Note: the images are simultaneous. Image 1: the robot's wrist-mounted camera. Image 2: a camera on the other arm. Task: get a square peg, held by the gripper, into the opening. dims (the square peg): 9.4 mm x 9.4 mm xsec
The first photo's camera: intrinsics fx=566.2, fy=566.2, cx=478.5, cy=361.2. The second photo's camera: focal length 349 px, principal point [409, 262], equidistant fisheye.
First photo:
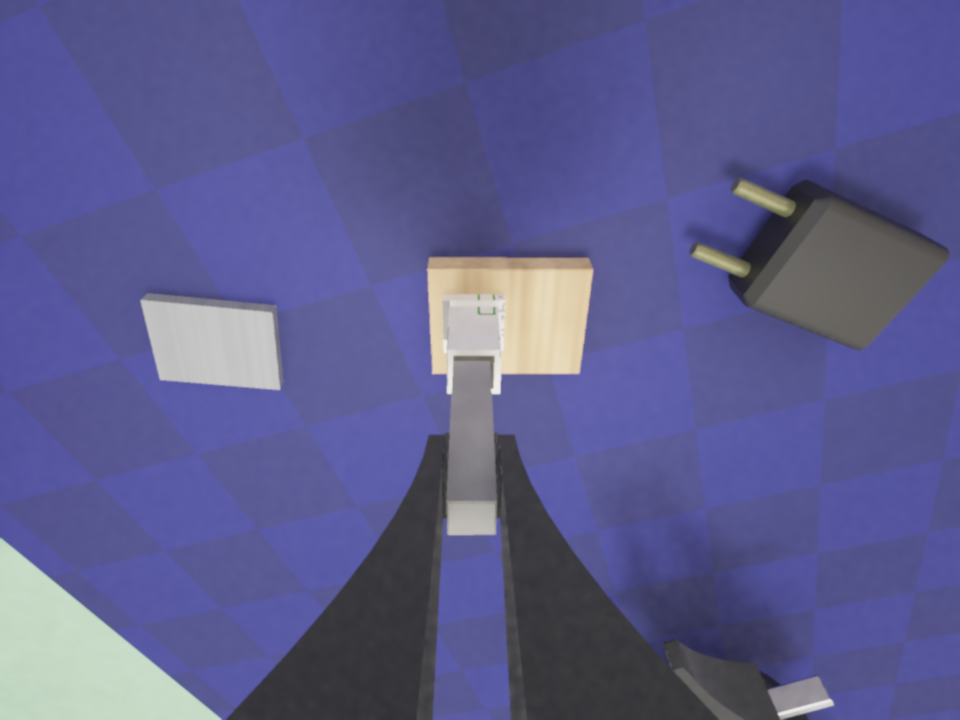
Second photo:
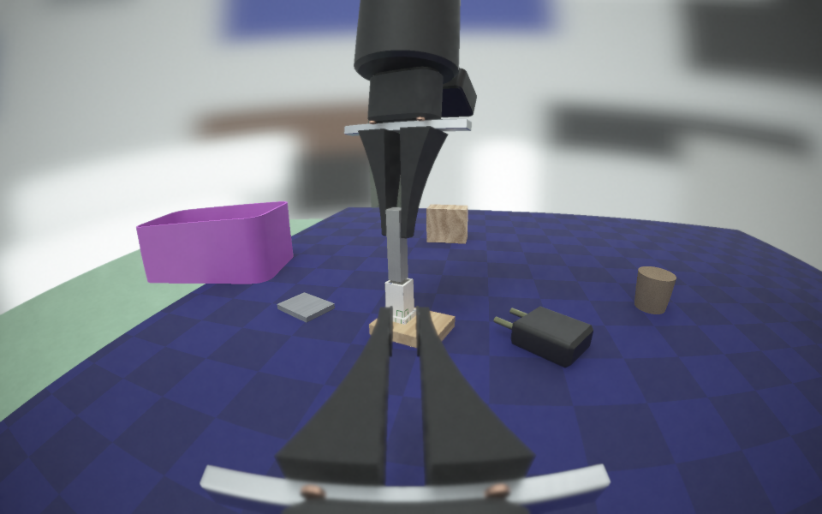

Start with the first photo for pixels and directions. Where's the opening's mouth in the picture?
[473, 372]
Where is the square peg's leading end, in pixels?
[471, 375]
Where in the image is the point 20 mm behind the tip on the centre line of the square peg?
[471, 426]
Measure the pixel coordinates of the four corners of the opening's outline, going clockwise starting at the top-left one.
[452, 355], [494, 355], [494, 388], [453, 389]
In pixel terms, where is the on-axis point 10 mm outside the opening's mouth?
[473, 396]
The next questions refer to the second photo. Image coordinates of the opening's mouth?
[399, 280]
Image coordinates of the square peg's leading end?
[398, 279]
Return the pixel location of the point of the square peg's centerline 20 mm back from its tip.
[397, 250]
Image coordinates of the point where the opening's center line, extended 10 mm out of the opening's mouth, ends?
[398, 266]
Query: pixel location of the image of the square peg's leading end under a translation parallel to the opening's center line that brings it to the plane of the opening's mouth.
[398, 280]
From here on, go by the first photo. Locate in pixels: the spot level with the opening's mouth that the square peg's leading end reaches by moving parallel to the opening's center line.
[471, 372]
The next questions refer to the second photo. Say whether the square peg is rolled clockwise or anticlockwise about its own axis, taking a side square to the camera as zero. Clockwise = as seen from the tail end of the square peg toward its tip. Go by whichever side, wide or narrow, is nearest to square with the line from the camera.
clockwise
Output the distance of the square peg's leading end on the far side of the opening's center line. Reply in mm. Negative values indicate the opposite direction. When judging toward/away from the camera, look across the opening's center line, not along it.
0.2
